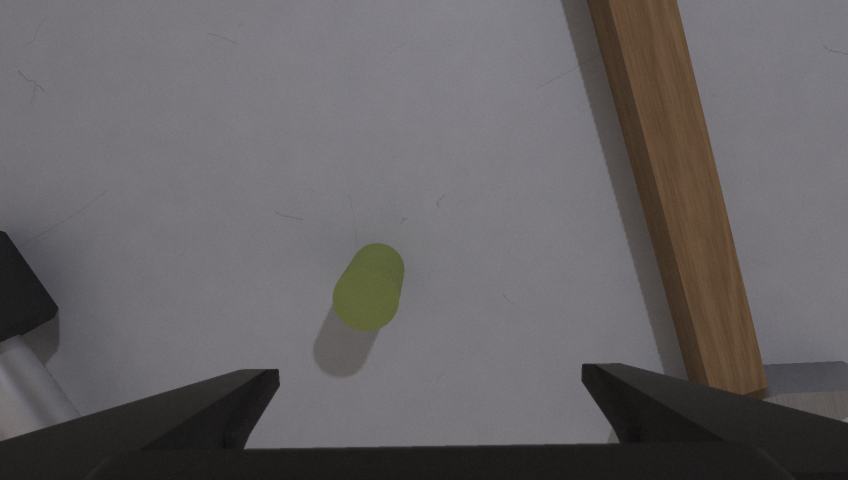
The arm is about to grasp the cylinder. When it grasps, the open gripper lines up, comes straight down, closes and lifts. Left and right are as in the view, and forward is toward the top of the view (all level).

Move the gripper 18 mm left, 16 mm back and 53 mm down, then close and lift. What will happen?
The fingers miss it, and close on air.

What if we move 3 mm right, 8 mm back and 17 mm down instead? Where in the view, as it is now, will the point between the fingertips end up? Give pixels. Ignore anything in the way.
(442, 371)

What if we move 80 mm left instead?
(71, 373)

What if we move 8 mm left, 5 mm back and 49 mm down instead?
(404, 320)

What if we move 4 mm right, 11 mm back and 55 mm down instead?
(440, 329)
